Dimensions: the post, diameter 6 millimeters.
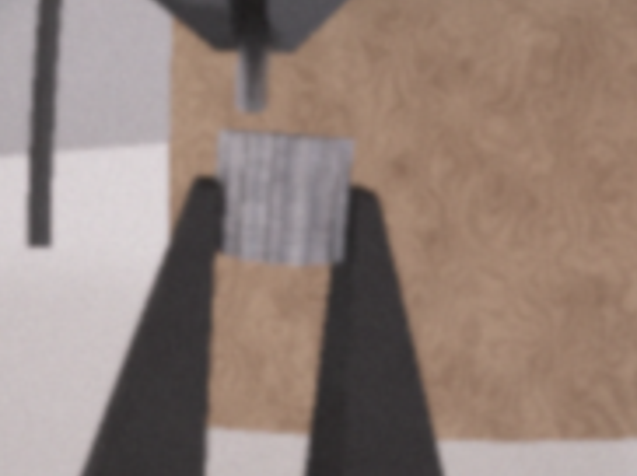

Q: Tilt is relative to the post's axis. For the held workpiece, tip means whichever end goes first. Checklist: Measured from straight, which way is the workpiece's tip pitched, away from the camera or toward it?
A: The tip is pitched 12° toward the camera.
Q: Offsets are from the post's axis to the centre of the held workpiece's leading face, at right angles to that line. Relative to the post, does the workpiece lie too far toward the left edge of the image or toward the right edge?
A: It lies too far toward the right edge.
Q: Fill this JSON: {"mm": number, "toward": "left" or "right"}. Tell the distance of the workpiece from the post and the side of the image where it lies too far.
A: {"mm": 6.2, "toward": "right"}
